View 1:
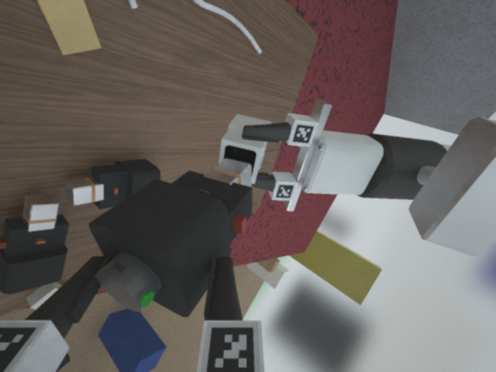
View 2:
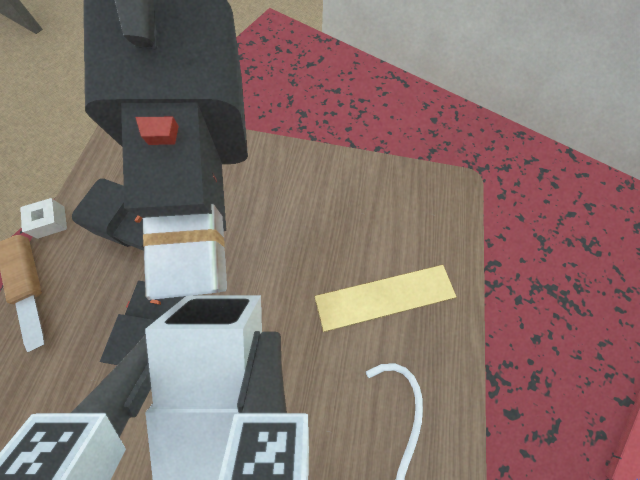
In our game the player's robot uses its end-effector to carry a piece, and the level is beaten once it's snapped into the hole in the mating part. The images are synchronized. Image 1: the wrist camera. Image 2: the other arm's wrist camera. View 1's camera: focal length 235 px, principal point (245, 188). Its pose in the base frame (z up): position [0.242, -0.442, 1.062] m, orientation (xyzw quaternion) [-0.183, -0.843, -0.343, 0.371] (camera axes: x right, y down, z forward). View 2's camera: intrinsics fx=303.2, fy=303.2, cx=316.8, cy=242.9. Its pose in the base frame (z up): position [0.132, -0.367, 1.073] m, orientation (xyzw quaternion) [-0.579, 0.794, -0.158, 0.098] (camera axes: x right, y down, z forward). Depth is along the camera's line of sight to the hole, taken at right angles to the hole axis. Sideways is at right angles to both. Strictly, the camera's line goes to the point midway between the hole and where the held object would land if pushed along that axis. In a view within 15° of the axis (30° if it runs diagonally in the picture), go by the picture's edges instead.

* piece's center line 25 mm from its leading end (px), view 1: (218, 193)
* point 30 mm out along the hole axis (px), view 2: (205, 216)
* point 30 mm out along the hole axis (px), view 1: (228, 184)
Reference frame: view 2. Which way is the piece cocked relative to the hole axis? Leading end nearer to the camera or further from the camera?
nearer
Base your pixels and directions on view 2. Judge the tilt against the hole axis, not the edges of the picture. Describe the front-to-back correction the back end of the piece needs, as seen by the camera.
Leaning toward the camera
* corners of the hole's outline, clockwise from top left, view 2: (160, 324), (191, 298), (251, 298), (235, 324)
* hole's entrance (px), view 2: (210, 310)
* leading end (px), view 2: (190, 295)
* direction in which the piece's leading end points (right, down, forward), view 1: [0.45, -0.51, 0.74]
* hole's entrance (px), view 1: (238, 162)
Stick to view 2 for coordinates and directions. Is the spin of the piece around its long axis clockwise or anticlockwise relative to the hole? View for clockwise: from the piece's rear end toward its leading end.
anticlockwise
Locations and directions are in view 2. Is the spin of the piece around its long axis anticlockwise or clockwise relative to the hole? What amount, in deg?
10 degrees anticlockwise
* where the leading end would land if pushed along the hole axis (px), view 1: (239, 169)
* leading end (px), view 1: (238, 173)
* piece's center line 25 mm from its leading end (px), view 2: (186, 216)
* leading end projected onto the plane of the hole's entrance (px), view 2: (192, 312)
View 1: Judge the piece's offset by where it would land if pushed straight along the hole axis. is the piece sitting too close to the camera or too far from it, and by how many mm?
too far from the camera, 5 mm
